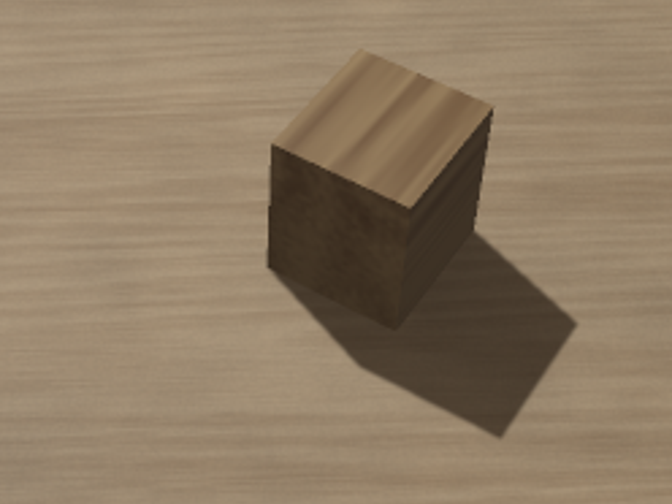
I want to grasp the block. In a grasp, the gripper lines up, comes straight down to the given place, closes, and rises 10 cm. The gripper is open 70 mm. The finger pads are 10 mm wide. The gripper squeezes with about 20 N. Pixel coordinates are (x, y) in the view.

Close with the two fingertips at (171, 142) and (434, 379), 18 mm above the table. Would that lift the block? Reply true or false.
false
